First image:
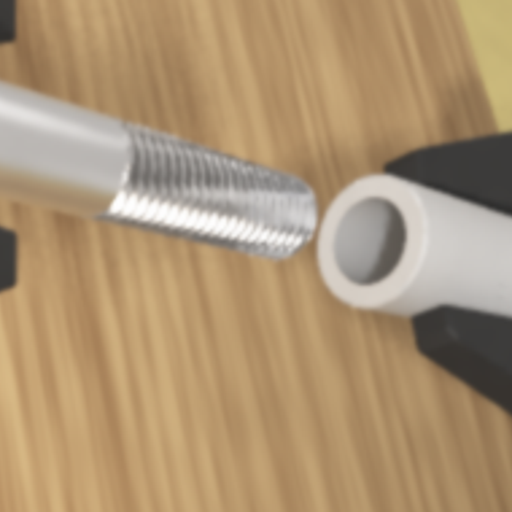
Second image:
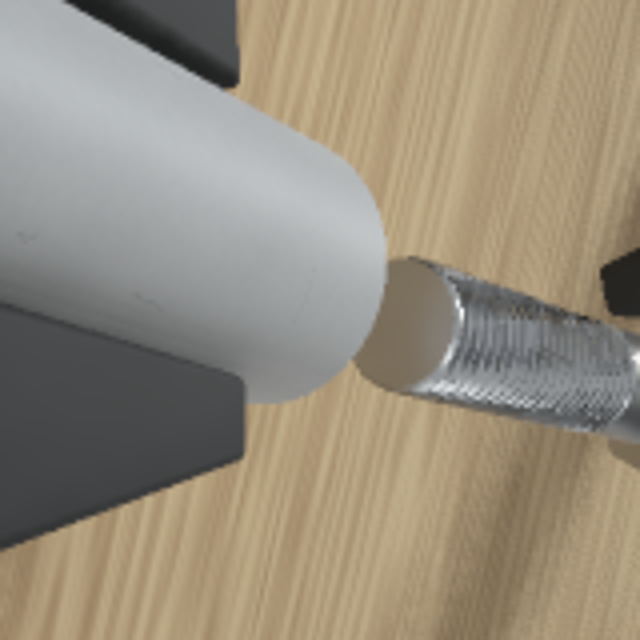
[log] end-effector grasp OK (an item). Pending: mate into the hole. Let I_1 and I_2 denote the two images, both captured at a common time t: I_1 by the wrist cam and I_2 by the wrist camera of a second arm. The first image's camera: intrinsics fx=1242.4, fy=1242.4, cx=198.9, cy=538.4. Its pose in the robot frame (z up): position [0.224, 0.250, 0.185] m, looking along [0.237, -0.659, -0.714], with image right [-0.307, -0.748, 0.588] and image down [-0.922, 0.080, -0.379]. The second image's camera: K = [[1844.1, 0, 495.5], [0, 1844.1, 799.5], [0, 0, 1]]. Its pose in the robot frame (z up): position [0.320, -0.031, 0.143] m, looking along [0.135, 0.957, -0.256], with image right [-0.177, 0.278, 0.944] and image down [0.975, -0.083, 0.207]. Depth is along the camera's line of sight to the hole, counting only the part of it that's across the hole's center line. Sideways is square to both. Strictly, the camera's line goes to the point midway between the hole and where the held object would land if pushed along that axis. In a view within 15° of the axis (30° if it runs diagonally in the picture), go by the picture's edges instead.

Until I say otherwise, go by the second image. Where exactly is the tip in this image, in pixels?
(400, 324)
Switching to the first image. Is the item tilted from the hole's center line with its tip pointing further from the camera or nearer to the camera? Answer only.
further
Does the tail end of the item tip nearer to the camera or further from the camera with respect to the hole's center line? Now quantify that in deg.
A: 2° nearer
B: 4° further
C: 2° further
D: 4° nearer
D
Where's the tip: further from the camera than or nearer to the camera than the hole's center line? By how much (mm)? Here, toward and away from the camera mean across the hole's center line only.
0 mm
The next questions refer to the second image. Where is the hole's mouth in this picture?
(272, 272)
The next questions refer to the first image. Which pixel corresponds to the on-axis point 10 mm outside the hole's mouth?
(330, 231)
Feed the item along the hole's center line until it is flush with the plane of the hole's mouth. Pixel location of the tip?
(369, 241)
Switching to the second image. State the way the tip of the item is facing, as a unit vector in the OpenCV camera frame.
[-0.46, 0.09, -0.89]
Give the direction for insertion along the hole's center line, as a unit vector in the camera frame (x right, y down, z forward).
[-0.40, 0.05, -0.91]
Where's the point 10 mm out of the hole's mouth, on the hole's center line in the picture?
(335, 298)
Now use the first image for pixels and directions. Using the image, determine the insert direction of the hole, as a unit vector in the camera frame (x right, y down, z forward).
[0.66, -0.03, 0.75]
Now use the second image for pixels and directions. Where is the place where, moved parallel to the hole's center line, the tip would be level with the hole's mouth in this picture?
(273, 272)
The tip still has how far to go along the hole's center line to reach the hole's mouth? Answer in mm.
22 mm
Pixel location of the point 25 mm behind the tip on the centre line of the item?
(526, 359)
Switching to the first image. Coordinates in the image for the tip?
(282, 217)
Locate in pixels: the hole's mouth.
(369, 241)
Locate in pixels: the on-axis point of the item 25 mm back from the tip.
(170, 187)
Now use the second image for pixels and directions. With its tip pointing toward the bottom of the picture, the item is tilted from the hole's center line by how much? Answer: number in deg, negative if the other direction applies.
3
